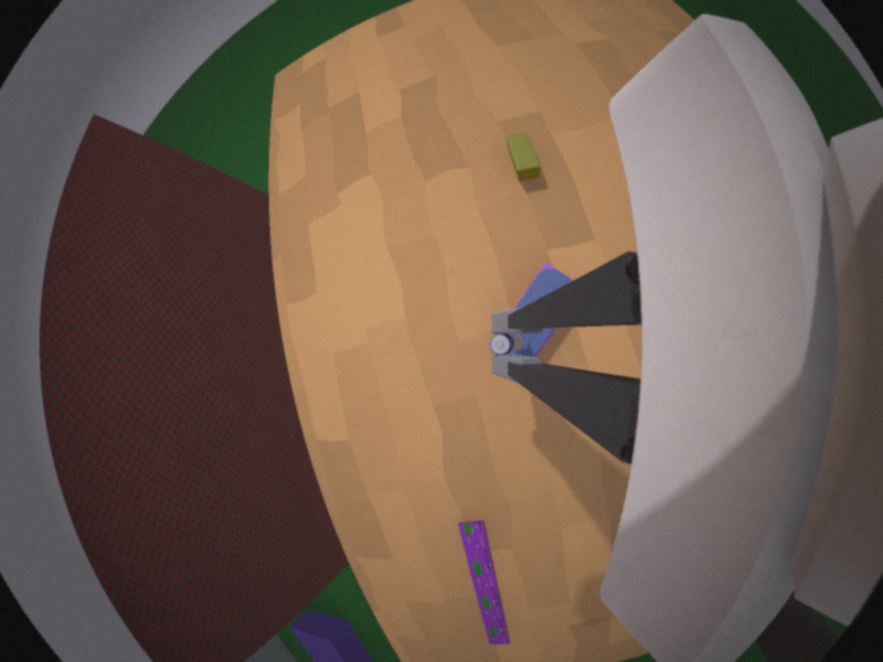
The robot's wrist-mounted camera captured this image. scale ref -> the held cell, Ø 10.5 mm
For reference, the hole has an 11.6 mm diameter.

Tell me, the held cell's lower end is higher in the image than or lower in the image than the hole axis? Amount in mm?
higher, 1 mm
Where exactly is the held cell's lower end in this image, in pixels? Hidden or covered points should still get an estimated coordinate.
(516, 341)
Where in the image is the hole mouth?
(515, 342)
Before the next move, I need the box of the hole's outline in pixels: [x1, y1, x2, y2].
[507, 334, 524, 351]
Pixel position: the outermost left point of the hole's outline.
(507, 342)
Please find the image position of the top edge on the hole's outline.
(515, 334)
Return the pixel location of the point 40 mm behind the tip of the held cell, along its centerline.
(501, 344)
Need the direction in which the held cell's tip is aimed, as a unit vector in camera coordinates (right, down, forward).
[0.41, 0.01, 0.91]
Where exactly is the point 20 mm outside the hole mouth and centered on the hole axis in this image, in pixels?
(514, 342)
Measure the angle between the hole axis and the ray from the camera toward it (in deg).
2.7 degrees
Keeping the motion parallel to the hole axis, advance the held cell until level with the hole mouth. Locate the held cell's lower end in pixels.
(516, 341)
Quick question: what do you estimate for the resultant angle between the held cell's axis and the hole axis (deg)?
8.0 degrees
